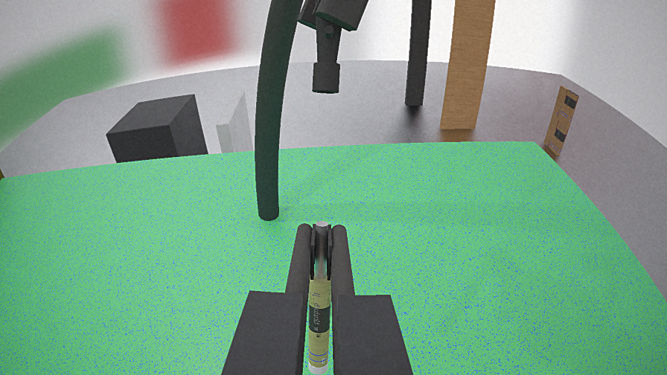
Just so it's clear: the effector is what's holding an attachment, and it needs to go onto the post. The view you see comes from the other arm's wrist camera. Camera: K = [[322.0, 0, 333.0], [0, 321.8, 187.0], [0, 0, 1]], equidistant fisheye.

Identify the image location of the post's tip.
(322, 223)

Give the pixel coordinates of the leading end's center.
(325, 92)

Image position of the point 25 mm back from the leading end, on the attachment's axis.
(328, 39)

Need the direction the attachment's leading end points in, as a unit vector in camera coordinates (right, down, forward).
[-0.05, 0.98, 0.18]

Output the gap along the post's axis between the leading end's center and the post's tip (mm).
65.2 mm

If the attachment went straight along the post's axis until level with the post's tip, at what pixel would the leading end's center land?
(320, 225)

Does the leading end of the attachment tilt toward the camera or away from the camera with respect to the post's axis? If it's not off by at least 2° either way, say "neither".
toward

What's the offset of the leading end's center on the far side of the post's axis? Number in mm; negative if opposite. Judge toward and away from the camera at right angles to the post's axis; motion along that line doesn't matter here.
-1.6

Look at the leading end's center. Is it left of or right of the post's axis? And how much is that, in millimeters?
left, 0.6 mm
